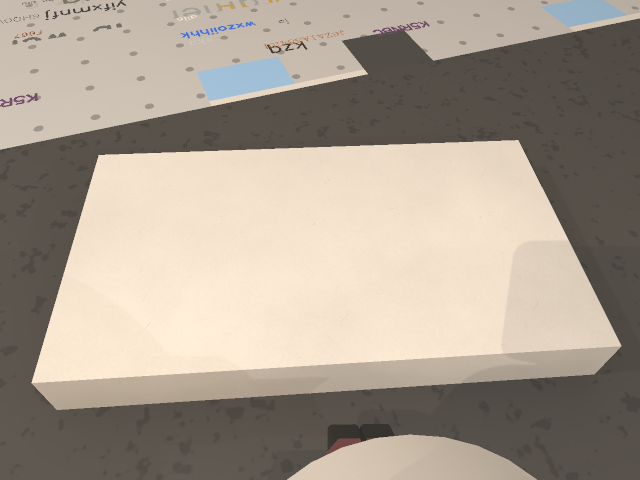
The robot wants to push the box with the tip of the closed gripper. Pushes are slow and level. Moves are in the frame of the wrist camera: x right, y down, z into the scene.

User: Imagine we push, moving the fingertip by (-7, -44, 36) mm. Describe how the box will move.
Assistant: It slides along with almost no turn.

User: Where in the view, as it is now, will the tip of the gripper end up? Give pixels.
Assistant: (330, 278)

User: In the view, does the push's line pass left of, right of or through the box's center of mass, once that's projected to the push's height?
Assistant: Through it
